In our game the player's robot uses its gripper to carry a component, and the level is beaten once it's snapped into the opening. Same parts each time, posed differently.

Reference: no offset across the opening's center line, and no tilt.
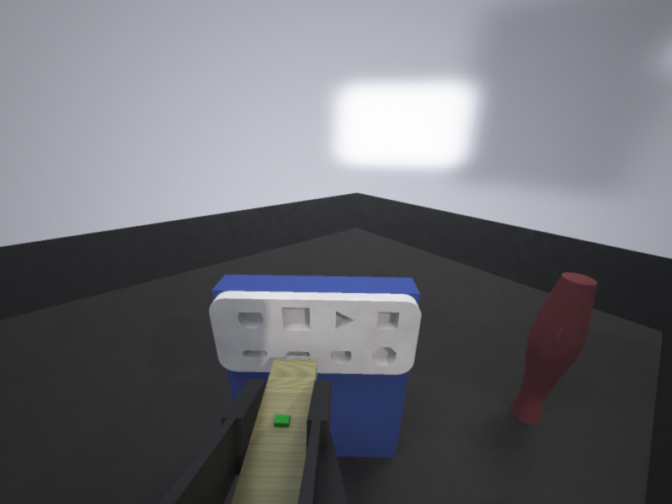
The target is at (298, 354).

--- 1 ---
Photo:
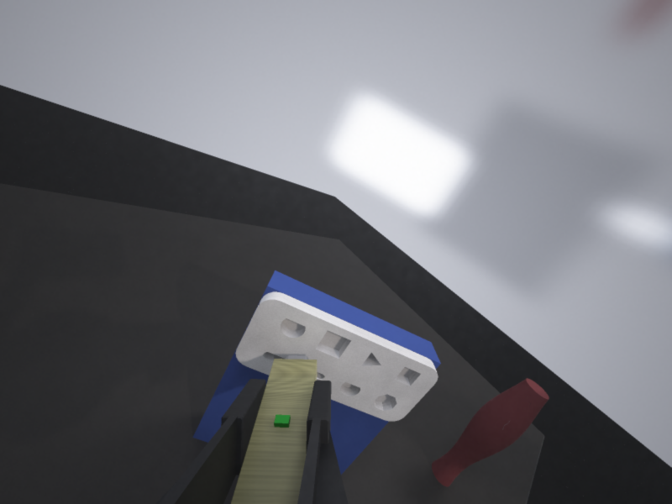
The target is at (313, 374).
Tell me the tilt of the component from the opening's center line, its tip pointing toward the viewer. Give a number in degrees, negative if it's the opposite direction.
0
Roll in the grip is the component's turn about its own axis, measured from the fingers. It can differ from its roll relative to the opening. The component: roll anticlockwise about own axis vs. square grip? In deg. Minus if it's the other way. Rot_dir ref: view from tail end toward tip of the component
0
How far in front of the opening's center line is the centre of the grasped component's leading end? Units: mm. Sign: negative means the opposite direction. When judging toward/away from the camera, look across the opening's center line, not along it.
+12.0
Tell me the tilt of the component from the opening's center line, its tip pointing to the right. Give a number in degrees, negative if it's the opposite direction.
0
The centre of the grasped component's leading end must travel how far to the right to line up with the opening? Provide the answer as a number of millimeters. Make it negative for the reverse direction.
+10.8

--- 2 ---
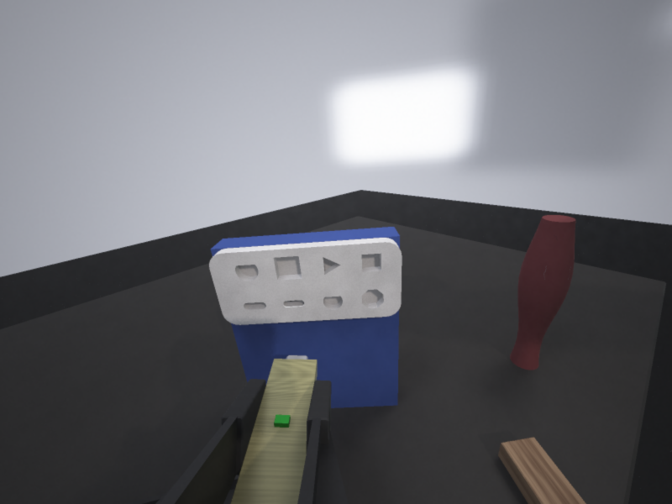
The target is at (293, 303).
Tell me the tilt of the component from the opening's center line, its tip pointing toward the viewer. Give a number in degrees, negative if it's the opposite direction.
0
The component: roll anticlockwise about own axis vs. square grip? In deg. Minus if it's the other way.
0
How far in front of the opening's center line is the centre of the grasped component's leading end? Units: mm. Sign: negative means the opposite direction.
-17.5
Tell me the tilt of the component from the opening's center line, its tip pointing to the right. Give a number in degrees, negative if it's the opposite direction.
0
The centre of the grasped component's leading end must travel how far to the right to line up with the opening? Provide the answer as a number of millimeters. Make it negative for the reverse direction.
-9.6

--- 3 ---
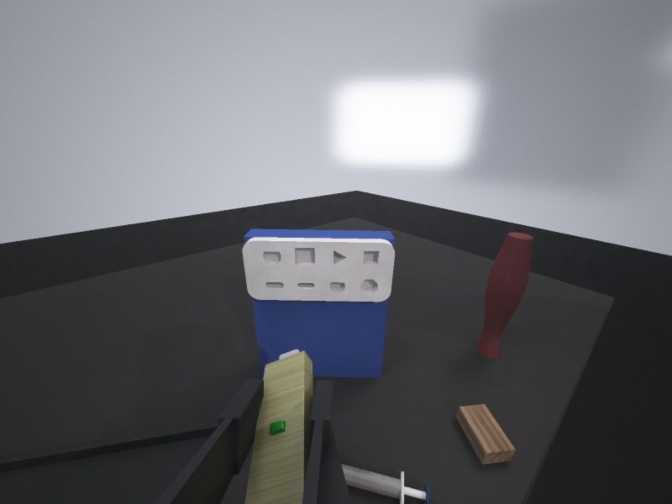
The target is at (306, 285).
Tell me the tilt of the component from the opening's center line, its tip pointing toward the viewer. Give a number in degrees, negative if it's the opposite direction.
+5
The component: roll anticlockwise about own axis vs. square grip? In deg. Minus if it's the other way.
+23
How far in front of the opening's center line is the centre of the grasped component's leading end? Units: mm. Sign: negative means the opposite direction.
-4.9
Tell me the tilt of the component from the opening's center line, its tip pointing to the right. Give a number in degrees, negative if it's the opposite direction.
-8
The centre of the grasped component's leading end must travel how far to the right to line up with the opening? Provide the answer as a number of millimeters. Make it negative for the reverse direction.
+0.4

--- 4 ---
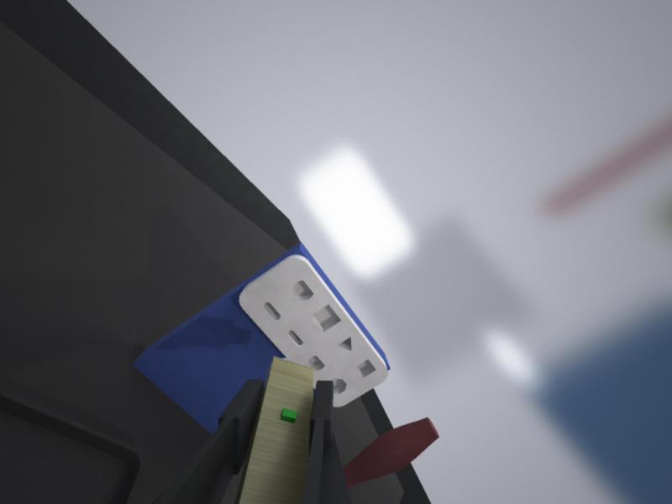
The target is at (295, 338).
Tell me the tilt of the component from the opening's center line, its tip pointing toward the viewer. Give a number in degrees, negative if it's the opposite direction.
-1
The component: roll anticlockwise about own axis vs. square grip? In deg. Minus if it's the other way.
-22
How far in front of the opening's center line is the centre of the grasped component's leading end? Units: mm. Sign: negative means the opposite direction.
+1.6
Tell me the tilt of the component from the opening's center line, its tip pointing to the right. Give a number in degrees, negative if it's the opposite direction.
0
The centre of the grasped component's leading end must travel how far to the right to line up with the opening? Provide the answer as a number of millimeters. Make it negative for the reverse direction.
+0.3

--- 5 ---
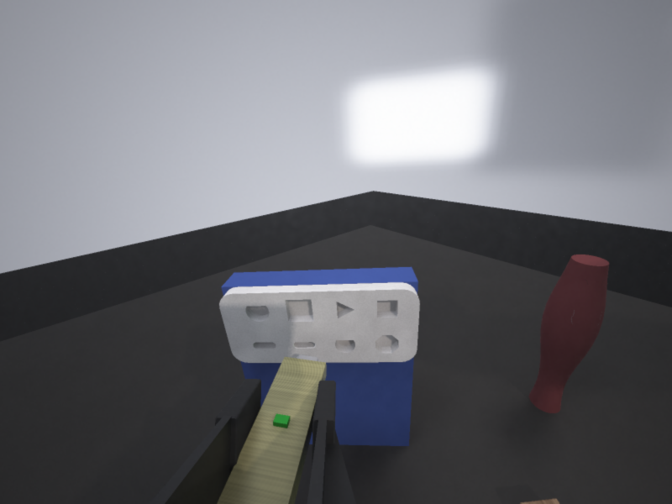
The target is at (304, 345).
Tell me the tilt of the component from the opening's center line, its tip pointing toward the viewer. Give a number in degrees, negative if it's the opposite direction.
+2
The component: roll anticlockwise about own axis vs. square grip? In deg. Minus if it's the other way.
0
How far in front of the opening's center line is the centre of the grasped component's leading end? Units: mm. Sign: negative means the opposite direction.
+1.5
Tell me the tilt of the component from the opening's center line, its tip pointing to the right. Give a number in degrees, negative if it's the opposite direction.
+6
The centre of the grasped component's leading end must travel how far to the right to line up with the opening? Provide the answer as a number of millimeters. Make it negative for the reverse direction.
-3.9

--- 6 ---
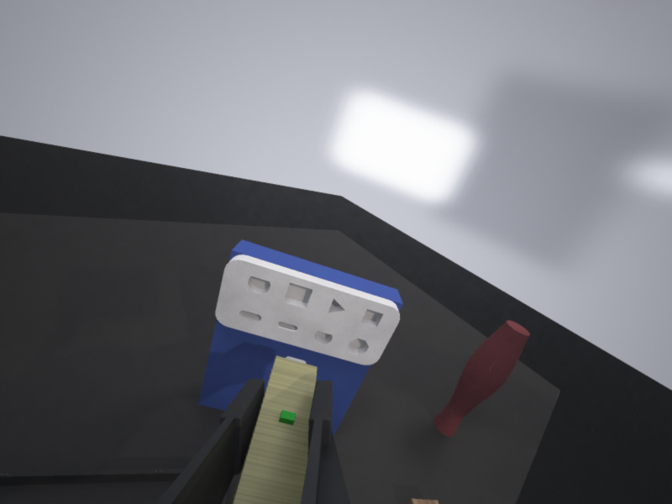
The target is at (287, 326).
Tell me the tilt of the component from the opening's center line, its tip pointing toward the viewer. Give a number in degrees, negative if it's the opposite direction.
-5
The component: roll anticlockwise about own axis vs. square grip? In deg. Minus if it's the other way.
-19
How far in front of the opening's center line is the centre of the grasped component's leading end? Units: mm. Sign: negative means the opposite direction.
-1.2
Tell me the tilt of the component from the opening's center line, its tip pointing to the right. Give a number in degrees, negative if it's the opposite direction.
0
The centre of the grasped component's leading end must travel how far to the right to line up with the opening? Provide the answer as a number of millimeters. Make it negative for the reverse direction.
-9.8

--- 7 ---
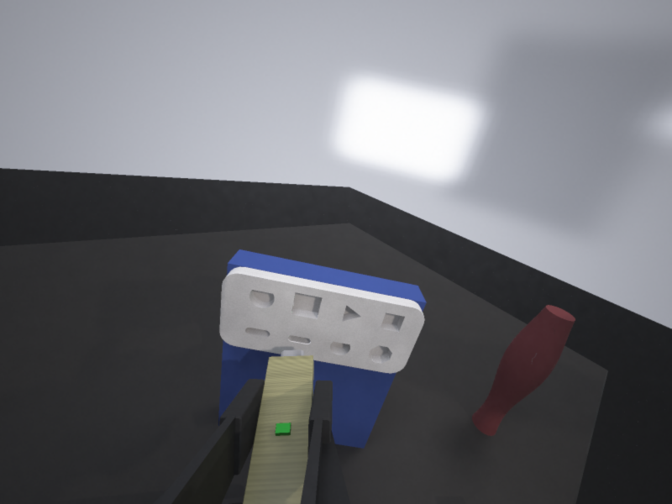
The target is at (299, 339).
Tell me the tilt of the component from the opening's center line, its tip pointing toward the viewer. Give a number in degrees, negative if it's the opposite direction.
+9
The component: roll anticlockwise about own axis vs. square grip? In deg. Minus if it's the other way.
0
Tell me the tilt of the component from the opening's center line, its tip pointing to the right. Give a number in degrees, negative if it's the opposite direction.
-6
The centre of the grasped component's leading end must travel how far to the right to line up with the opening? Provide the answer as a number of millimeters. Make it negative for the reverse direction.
+2.2
